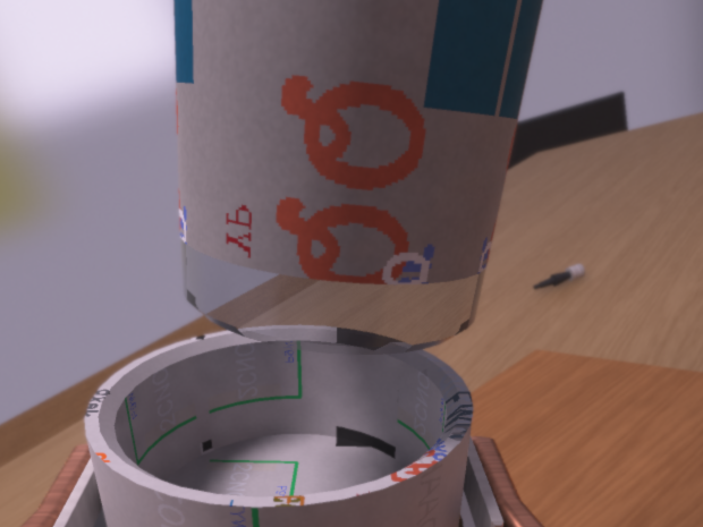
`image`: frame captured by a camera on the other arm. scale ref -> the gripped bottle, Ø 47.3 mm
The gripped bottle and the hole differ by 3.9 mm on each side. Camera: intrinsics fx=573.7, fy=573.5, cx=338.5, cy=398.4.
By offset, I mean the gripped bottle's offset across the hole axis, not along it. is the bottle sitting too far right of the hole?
yes
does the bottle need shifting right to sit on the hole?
no
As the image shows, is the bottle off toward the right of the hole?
Yes
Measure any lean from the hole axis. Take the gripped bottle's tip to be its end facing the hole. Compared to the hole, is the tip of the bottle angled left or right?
Left.
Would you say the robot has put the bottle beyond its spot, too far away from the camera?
Yes
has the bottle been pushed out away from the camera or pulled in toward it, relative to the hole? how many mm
pushed out away from the camera, 3.9 mm
